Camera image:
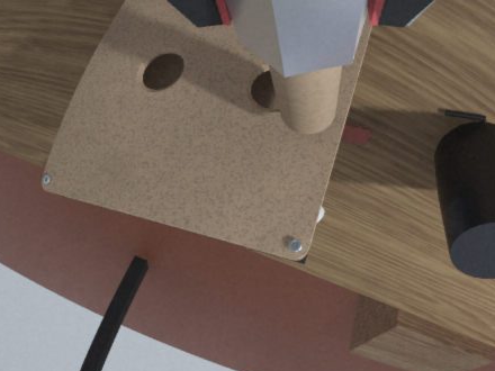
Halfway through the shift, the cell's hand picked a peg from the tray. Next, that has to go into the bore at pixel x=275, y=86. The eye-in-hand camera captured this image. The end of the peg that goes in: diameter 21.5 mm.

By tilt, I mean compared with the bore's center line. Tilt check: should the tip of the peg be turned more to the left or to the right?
left
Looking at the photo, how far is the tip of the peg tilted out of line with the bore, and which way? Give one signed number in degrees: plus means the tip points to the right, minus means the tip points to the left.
2°
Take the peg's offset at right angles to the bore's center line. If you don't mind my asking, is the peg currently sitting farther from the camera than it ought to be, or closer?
closer
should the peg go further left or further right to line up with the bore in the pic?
further left
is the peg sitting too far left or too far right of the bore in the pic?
too far right
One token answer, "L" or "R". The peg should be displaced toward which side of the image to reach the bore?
L
